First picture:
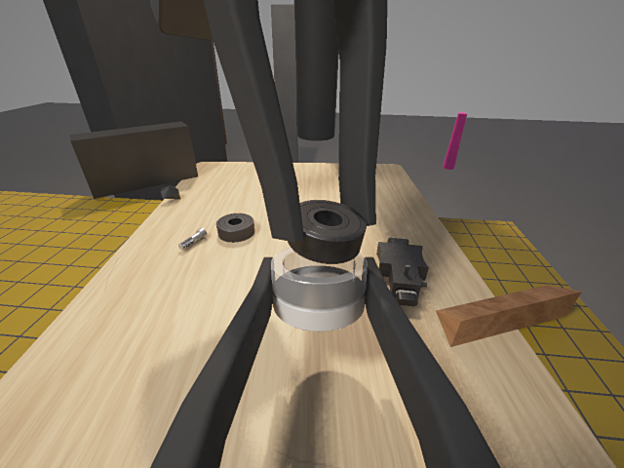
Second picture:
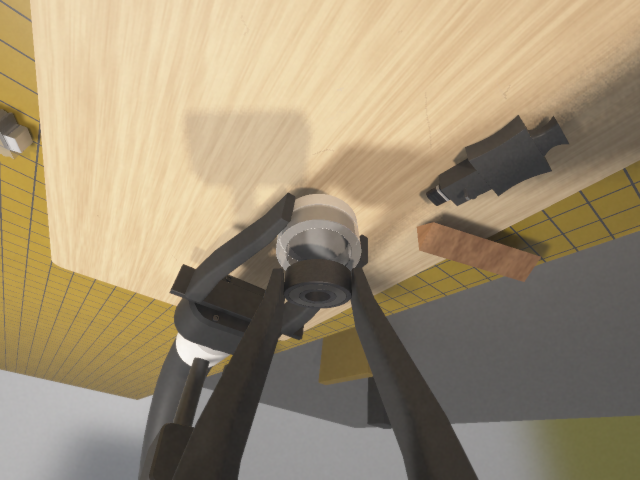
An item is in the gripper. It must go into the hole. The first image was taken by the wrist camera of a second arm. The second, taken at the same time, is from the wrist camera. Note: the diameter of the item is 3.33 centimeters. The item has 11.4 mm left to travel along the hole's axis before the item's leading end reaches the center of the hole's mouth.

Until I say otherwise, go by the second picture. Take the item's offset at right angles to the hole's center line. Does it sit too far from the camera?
Yes.
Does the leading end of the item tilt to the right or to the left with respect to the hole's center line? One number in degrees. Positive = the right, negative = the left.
+1
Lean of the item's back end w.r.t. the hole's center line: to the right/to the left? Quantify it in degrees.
left, 1°
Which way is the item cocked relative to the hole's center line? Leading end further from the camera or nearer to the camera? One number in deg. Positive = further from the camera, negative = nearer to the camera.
-16
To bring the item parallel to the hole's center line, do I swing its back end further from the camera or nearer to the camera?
nearer
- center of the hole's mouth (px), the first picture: (319, 260)
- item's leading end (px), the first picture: (323, 240)
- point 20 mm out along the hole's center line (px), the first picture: (319, 219)
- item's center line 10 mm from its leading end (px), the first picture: (327, 221)
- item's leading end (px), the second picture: (318, 275)
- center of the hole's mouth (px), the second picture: (318, 253)
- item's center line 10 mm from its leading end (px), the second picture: (317, 293)
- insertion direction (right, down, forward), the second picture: [-0.01, -0.66, 0.75]
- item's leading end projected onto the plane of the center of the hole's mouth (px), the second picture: (318, 259)
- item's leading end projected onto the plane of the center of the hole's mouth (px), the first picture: (323, 263)
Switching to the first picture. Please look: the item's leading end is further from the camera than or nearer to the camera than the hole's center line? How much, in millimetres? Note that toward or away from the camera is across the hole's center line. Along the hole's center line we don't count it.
nearer, 3 mm
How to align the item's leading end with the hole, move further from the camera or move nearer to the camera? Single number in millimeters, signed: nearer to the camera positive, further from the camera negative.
-3
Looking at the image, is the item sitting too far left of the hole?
No
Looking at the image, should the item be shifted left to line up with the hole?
Yes
